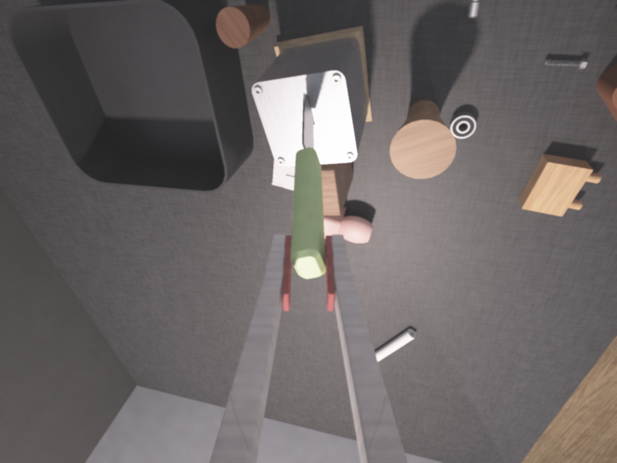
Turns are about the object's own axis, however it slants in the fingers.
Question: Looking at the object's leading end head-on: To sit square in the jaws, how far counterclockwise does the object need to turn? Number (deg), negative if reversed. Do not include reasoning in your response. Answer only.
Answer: 17

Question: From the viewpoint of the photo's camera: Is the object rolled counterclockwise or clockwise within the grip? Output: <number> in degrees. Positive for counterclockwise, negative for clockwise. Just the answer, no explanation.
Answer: 17

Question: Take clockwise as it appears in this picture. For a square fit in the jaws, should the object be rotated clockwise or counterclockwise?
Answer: clockwise

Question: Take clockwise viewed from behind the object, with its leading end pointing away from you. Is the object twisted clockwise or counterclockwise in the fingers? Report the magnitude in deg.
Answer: counterclockwise, 17 degrees
